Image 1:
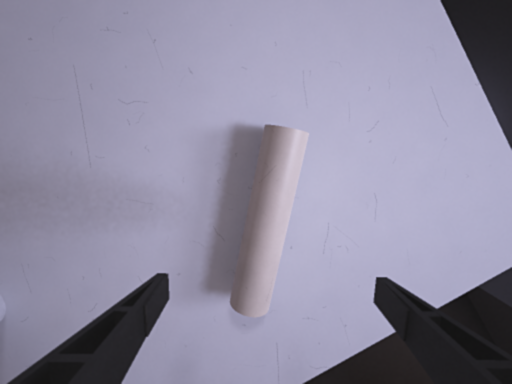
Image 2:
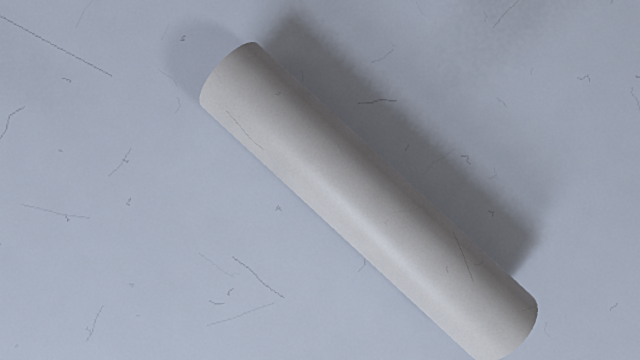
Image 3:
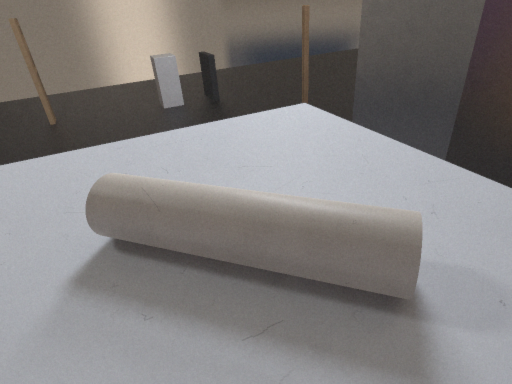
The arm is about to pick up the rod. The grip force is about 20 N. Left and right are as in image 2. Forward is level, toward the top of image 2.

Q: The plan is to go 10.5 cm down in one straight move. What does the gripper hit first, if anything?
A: Nothing
